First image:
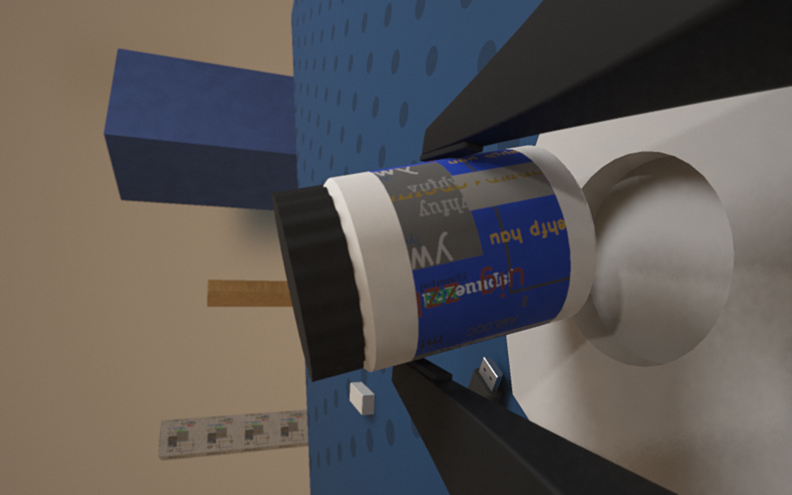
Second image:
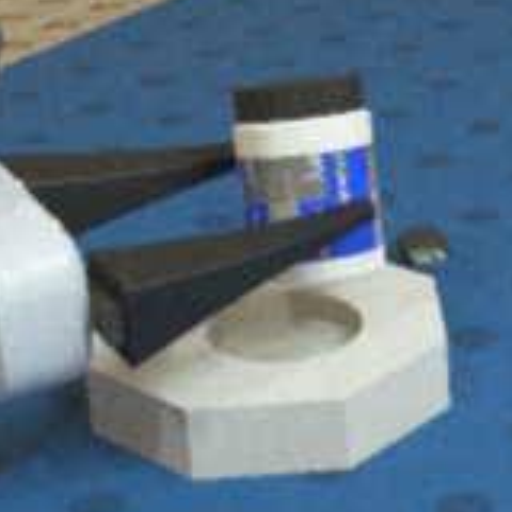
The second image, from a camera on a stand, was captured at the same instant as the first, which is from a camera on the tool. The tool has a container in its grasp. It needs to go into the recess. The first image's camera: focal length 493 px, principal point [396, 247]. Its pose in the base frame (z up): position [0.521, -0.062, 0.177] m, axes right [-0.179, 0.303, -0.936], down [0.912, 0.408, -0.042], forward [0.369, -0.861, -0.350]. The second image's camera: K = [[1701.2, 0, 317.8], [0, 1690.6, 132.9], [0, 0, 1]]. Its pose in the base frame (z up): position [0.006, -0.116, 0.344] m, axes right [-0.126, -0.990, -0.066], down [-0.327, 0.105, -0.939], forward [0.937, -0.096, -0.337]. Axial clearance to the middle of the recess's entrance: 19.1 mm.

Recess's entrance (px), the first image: [629, 258]
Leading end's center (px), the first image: [542, 232]
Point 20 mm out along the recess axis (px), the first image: [568, 255]
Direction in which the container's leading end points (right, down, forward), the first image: [0.95, -0.20, 0.26]
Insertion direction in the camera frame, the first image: [0.94, 0.04, 0.35]
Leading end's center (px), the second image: [318, 275]
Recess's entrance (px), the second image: [284, 326]
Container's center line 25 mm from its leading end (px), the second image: [310, 206]
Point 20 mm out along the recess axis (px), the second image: [280, 276]
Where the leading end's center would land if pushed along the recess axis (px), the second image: [321, 322]
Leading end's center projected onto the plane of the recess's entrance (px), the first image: [597, 235]
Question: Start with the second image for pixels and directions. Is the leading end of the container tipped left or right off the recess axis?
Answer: Right
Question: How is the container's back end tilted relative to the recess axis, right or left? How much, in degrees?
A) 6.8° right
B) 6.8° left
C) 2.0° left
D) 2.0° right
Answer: C
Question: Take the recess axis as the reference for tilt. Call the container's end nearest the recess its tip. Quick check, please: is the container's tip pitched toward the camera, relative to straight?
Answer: Yes
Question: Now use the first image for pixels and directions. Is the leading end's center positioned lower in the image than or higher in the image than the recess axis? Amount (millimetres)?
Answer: 5.8 mm higher
